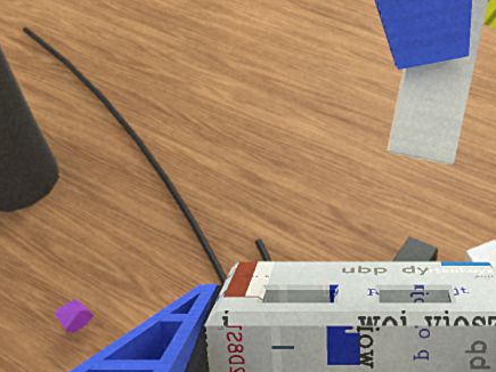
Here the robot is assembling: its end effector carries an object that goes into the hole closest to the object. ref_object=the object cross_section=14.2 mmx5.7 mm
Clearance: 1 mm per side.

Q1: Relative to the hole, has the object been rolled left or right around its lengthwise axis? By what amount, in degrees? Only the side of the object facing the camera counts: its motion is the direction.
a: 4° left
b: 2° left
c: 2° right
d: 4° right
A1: d
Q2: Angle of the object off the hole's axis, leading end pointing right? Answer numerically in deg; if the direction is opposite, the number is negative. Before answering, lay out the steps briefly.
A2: Leading end at (419, 158)
20 mm back along its center line: (438, 66)
If it were straight, that would be at (422, 63)
The difference has a component of 15.8 px right
At about 4.74 px/mm, that's 15.8 / 4.74 = 3.3 mm
Its back end leans asin(3.3 / 20) = 9° that way, so its leading end points left
Final answer: -9
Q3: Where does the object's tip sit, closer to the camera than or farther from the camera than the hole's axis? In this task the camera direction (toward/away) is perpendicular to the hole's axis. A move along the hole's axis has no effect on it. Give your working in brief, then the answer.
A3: Leading end at (419, 158), hole at (414, 293)
Gap along the axis ≈ 29.4 mm
Pushed straight in, it lands at (415, 280)
Its miss has a component of 13.4 px farther from the camera
Scale that way ≈ 1.82 px/mm
Offset = 13.4 / 1.82 = 7.4 mm
Final answer: farther
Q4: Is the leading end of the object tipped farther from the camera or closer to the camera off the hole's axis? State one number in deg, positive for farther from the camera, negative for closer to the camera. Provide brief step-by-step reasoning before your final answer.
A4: If it were straight, the object would be seen about 76° from end-on
It's seen about 93° from end-on
Its back end leans 93 - 76 = 17° farther from the camera, so its leading end points closer to the camera
Final answer: -17
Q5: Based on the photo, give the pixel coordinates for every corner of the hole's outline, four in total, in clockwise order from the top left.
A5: (378, 286), (448, 286), (452, 301), (379, 301)
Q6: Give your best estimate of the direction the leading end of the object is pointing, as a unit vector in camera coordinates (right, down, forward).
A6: [-0.19, 0.97, 0.13]
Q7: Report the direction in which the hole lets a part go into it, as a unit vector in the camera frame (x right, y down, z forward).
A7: [0.00, 0.92, 0.39]
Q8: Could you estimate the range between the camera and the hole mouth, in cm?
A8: 14.8 cm
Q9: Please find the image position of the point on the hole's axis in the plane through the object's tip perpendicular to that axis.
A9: (419, 166)
